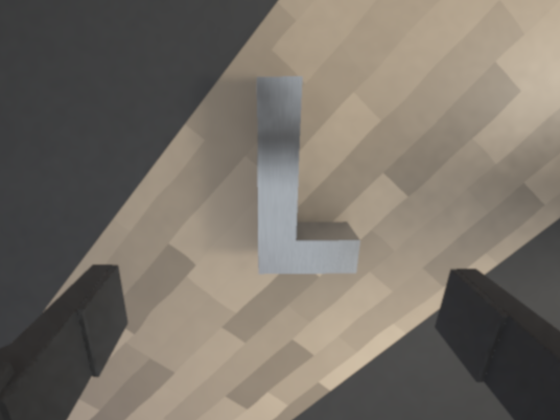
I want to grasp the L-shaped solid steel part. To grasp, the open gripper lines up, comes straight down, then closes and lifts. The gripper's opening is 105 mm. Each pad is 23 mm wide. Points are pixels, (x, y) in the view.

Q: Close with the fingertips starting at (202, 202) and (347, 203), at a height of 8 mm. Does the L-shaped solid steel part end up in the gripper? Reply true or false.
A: true
